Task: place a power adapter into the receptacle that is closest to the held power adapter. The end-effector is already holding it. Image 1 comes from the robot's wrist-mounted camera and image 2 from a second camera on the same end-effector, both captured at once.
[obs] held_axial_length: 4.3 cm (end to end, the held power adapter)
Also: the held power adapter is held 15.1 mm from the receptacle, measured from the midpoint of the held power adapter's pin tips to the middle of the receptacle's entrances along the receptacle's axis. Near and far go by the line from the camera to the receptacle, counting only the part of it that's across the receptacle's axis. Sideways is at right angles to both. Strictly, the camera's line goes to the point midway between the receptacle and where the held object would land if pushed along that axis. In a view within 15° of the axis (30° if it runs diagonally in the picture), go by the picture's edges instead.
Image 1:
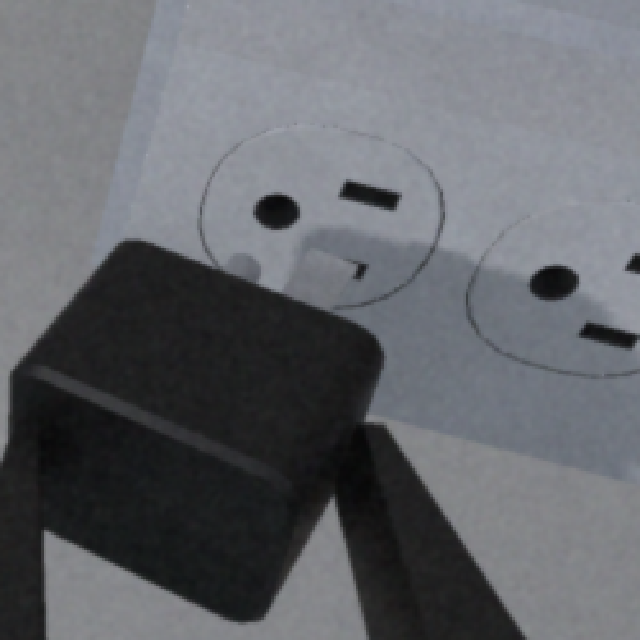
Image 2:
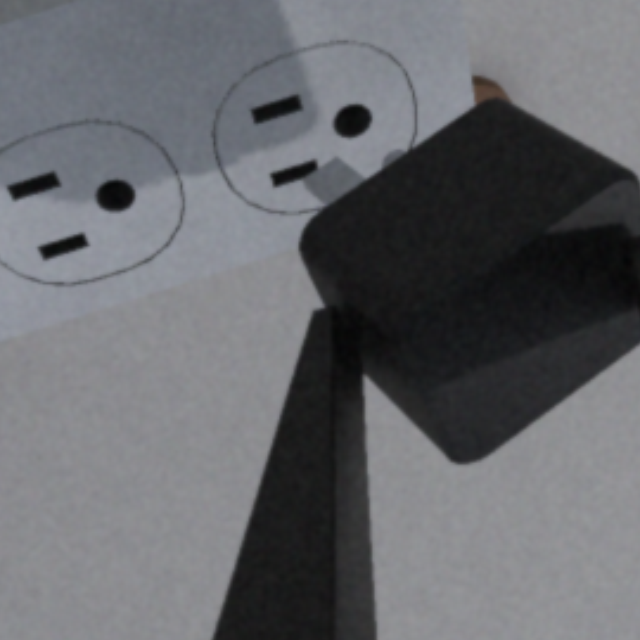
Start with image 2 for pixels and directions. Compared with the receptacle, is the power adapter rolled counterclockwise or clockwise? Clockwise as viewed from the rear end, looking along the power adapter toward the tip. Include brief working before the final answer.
Across its tip, its midline runs from (316, 214) to (405, 154)
Matched to the receptacle, that would run from (314, 209) to (407, 159)
So it's rolled about 7° counterclockwise
Answer: counterclockwise

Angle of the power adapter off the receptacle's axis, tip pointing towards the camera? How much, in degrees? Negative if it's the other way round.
-2

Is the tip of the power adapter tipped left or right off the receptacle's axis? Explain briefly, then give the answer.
Tip at (361, 184)
30 mm back along its center line: (481, 277)
If it were straight, that would be at (419, 317)
The difference has a component of 72.8 px right
At about 7.83 px/mm, that's 72.8 / 7.83 = 9.3 mm
Its rear end leans asin(9.3 / 30) = 18° that way, so its tip points left
Answer: left
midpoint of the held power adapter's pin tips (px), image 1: (287, 281)
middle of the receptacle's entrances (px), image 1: (317, 222)
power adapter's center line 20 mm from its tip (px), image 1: (222, 376)
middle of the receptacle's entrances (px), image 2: (317, 132)
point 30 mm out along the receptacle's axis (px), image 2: (364, 249)
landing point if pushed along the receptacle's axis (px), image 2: (337, 129)
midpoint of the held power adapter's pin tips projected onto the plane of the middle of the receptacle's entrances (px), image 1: (296, 212)

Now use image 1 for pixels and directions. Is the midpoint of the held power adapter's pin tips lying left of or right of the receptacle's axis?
left

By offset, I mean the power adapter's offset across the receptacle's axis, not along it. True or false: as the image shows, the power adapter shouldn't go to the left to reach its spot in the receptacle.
True
